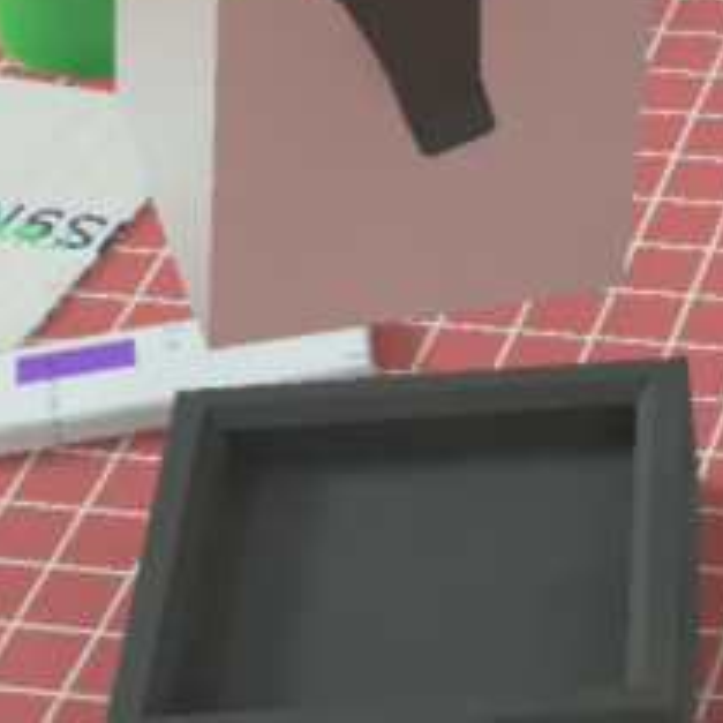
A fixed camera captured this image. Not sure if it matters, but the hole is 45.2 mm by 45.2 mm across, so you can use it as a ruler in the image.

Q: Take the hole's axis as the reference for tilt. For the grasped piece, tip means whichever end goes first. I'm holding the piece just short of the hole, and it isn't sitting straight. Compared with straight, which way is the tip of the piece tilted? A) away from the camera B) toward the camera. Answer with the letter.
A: A
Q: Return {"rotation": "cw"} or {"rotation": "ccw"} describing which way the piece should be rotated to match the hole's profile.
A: {"rotation": "cw"}
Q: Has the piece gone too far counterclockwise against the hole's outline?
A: Yes
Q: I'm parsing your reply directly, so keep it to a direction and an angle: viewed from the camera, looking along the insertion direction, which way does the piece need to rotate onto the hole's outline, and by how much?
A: clockwise 20°
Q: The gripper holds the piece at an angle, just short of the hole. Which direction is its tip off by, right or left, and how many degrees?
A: Left, 9 degrees
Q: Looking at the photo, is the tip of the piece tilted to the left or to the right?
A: To the left.
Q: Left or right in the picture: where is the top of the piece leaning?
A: Right
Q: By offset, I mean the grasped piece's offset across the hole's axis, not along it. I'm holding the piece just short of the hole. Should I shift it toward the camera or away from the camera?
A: I should shift it toward the camera.
